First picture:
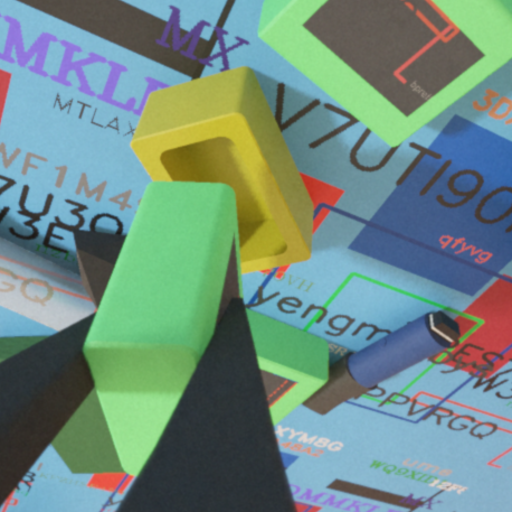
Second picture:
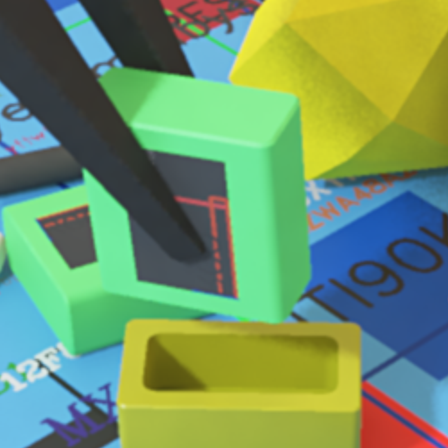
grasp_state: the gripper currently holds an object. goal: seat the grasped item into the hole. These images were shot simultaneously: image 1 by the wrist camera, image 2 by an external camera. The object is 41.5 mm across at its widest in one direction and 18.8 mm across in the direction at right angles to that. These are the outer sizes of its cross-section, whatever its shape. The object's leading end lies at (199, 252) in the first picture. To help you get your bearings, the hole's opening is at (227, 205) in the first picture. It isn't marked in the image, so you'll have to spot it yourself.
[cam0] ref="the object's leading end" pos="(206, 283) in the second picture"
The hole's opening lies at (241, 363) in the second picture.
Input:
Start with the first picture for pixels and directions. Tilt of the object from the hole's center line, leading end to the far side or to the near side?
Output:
far side
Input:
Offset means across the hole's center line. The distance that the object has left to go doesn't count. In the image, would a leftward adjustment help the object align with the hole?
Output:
No
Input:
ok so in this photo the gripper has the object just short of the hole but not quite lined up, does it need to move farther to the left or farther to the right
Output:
farther to the right
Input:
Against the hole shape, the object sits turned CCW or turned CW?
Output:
CW
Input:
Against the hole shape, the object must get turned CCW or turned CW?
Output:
CCW
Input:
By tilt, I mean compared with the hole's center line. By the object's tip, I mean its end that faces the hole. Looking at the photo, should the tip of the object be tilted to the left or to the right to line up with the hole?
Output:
To the left.
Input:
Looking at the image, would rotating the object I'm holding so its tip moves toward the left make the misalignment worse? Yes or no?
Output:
No
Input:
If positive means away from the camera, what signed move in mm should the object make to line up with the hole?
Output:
+5.3 mm
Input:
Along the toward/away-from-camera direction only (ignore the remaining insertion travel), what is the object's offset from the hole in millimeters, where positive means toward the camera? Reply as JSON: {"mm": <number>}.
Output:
{"mm": 5.3}
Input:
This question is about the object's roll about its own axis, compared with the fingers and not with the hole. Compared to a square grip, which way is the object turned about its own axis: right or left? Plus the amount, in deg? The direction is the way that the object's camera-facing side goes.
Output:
0°
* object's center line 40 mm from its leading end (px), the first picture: (160, 403)
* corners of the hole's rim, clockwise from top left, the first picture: (155, 153), (229, 133), (290, 252), (225, 266)
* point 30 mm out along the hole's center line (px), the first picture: (210, 295)
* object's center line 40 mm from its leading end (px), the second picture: (188, 119)
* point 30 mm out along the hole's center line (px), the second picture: (238, 252)
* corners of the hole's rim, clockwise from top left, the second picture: (147, 332), (338, 335), (338, 394), (140, 391)
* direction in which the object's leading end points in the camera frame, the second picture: [0.04, 0.69, 0.72]
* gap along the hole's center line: 0.0226 m
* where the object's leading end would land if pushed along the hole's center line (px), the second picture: (210, 365)
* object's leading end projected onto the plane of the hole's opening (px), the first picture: (213, 187)
